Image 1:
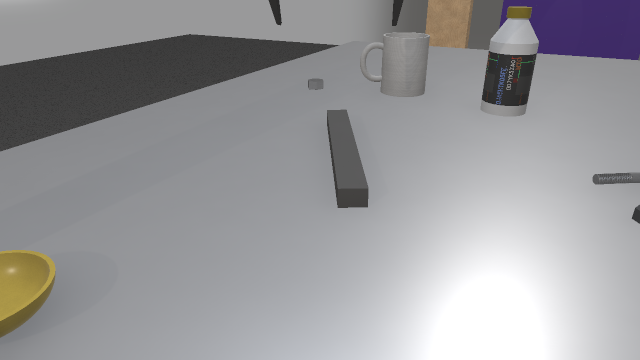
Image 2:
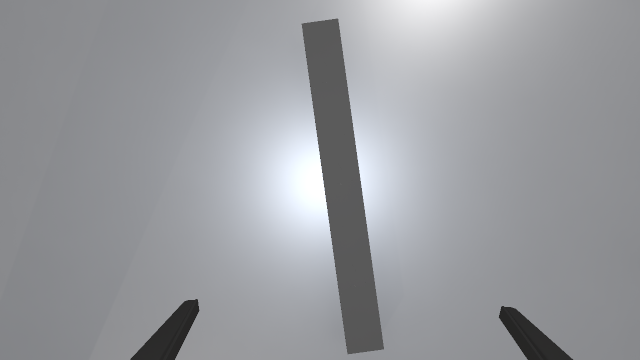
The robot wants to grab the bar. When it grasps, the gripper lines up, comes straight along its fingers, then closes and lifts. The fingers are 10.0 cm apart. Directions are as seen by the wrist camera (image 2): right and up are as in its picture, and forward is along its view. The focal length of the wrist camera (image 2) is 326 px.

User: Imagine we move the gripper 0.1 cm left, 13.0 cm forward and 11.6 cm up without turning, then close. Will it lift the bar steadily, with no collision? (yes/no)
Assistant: yes

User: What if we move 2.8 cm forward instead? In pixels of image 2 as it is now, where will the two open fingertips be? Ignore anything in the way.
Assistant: (223, 279) and (462, 284)

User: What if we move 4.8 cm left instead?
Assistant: (53, 304) and (354, 311)
